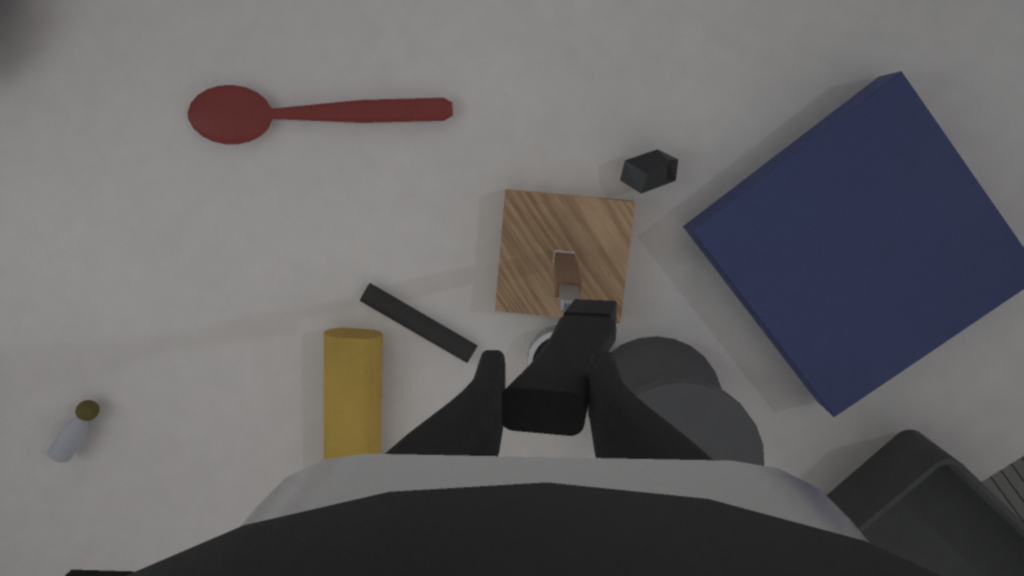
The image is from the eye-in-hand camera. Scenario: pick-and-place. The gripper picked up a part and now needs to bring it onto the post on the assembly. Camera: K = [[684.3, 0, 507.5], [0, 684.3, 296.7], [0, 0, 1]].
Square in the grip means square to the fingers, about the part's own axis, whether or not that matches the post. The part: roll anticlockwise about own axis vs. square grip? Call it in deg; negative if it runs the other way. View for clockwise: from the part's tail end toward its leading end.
0
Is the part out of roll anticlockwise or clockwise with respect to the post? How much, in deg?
Anticlockwise, 5°
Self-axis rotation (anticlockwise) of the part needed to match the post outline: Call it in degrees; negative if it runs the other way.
-5
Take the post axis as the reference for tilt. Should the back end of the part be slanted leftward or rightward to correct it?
It should be slanted rightward.
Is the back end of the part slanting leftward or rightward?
It slants leftward.
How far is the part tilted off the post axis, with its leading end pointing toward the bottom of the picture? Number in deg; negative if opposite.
1
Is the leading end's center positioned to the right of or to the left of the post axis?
Right
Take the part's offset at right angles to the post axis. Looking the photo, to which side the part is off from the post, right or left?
Right
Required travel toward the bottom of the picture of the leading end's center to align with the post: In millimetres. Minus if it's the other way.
-0.3
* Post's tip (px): (570, 306)
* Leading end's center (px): (594, 316)
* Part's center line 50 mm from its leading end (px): (569, 361)
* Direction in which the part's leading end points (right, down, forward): [0.24, -0.18, 0.95]
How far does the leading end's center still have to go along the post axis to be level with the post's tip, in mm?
Unclear when looking along the axis: about 0 to 15 mm. A look from the side would settle it.
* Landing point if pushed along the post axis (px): (592, 308)
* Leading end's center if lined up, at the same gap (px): (572, 315)
